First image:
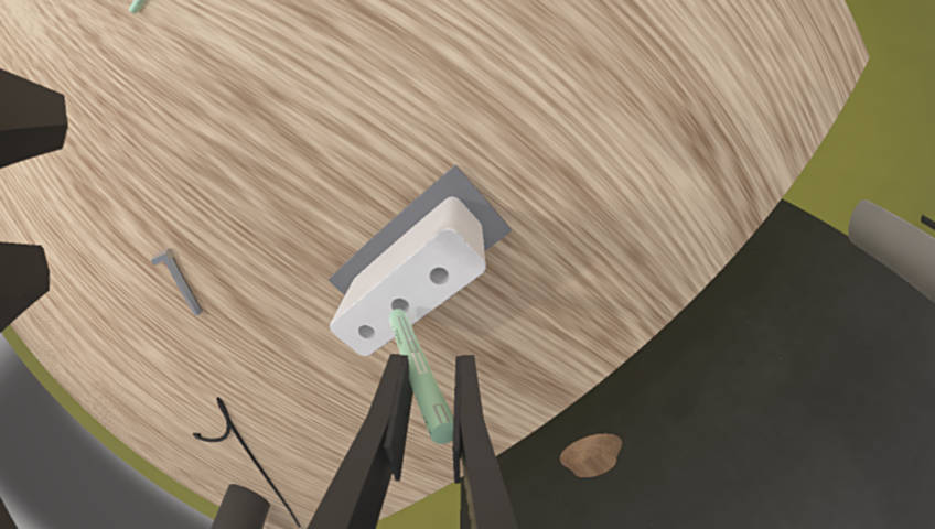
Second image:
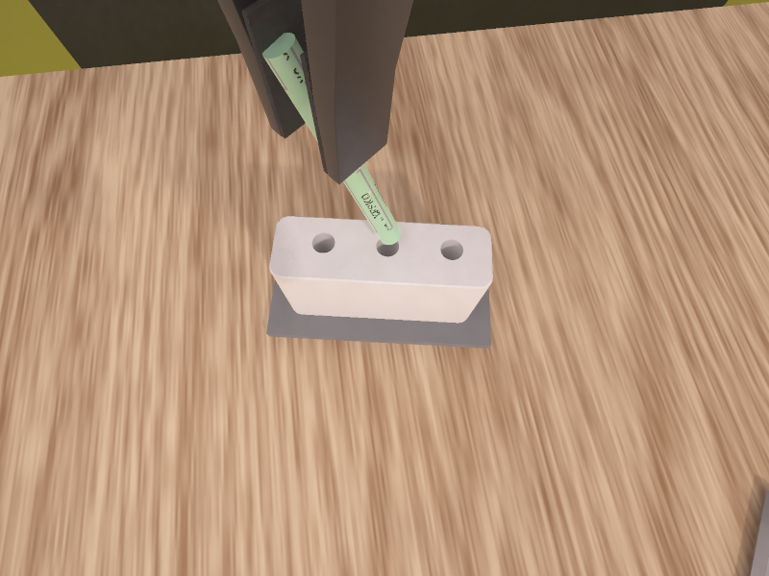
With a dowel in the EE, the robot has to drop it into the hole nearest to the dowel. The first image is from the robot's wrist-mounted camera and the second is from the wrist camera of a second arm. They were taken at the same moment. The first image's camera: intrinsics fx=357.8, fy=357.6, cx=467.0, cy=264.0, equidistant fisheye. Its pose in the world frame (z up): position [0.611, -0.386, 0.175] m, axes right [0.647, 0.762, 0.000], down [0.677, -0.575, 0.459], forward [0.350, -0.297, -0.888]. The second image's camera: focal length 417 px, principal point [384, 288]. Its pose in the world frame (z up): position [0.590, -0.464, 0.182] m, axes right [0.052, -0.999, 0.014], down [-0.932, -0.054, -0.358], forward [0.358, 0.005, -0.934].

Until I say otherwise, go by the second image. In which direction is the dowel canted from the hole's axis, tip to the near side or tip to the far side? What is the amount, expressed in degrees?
near side, 6°

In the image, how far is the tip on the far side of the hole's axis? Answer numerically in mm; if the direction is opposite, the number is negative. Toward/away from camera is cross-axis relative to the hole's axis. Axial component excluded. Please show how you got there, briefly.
The second image: tip at [390, 235], hole at [387, 246]
The first image: tip at [398, 317], hole at [400, 306]
Let g be the gap along the axis, d the offset away from the second image's camera, and s the offset to the right in the second image
s ≈ 0.8 mm
In the second image it looks 3.7 mm out along the axis: 0.45 g + 0.89 d - 0.01 s = 3.7
In the first image it looks 0.3 mm across the axis (right is positive): 0.86 d - 0.51 s = 0.3
Solving: g = 6.6 mm, d = 0.8 mm
Answer: +0.8

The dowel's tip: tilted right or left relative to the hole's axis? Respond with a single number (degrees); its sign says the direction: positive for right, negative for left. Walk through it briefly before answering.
Tip at [390, 235]
50 mm back along its center line: [324, 124]
If it were straight, that would be at [396, 133]
The difference has a component of 73.9 px left
At about 4.19 px/mm, that's 73.9 / 4.19 = 17.6 mm
Its rear end leans asin(17.6 / 50) = 21° that way, so its tip points right
Answer: +21

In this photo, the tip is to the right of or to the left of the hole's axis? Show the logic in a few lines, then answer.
Tip at [390, 235], hole at [387, 246]
Gap along the axis ≈ 6.6 mm
Pushed straight in, it lands at [390, 244]
Its miss has a component of 2.3 px right
Scale that way ≈ 2.79 px/mm
Offset = 2.3 / 2.79 = 0.8 mm
Answer: right

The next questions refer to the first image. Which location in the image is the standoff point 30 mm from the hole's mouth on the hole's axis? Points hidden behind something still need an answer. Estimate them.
[387, 351]

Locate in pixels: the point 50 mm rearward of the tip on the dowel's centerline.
[425, 387]

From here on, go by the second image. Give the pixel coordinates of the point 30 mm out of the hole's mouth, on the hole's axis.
[389, 199]

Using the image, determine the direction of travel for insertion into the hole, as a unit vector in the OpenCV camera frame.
[-0.01, 0.36, 0.93]

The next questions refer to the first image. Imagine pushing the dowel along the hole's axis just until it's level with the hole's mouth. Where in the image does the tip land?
[400, 308]
